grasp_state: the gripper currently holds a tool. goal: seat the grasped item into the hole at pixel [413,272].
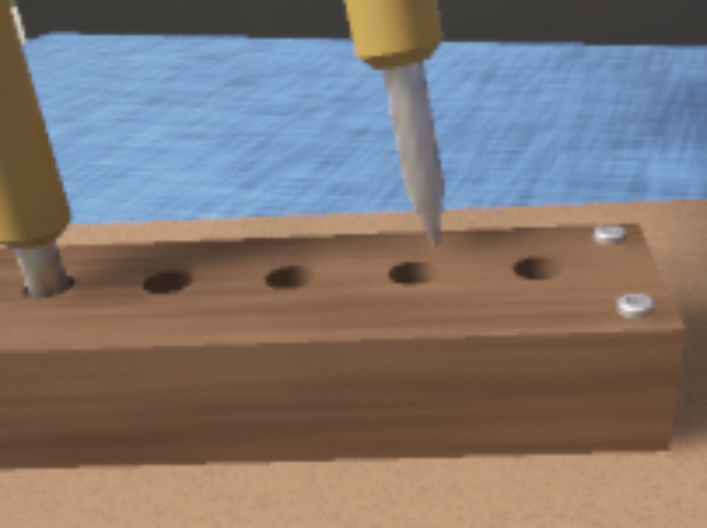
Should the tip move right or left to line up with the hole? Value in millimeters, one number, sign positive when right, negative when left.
-3.5
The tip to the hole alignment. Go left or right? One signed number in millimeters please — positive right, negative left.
-3.5
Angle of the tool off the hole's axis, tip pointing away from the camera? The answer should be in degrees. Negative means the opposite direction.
-8
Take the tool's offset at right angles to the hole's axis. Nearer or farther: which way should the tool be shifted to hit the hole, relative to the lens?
Nearer
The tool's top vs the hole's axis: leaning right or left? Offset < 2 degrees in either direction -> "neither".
left
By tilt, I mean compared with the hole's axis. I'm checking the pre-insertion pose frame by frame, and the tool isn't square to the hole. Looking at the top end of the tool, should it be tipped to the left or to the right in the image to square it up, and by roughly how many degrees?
To the right, about 7°
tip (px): (435, 245)
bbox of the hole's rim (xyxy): [388, 261, 439, 284]
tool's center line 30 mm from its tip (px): (397, 38)
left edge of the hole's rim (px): (388, 274)
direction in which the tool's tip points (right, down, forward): [0.18, 0.88, 0.44]
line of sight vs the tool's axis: 74 degrees
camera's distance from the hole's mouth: 13.3 cm
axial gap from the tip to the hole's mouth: 1.4 mm
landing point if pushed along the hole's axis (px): (436, 254)
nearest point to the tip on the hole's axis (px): (413, 264)
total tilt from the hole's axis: 11 degrees
